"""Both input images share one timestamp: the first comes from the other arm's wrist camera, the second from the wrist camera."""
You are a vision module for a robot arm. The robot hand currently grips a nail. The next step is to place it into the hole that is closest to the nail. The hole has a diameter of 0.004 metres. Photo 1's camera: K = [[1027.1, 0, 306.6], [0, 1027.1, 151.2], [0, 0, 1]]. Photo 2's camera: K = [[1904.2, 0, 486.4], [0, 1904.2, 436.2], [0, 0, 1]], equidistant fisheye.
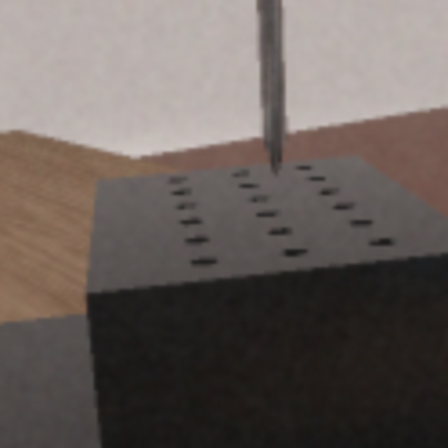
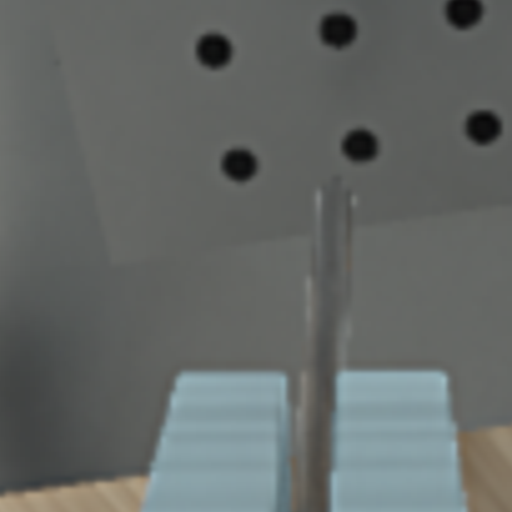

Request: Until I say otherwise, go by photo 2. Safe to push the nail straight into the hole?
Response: Not yet. Shift the nail 2 mm right and 1 mm to the far side. Then push it straight in.
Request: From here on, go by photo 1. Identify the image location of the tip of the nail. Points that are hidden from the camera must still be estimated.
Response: [275, 175]
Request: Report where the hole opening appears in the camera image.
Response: [294, 252]
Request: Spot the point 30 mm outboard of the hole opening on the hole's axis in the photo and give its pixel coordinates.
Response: [280, 38]
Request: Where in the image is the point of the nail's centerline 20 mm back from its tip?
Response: [270, 31]
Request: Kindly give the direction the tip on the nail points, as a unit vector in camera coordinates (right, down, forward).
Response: [0.03, 0.99, 0.16]
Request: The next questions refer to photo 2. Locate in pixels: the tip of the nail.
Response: [335, 177]
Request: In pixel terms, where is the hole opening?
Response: [360, 145]
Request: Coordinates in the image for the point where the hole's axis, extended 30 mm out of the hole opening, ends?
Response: [345, 275]
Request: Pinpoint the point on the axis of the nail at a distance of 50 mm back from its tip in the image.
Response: [320, 444]
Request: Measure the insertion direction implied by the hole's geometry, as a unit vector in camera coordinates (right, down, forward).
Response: [-0.01, -0.52, 0.86]
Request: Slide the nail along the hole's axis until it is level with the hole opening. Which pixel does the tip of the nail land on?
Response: [342, 135]
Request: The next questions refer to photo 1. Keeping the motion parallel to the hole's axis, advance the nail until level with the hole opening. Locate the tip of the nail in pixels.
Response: [281, 250]
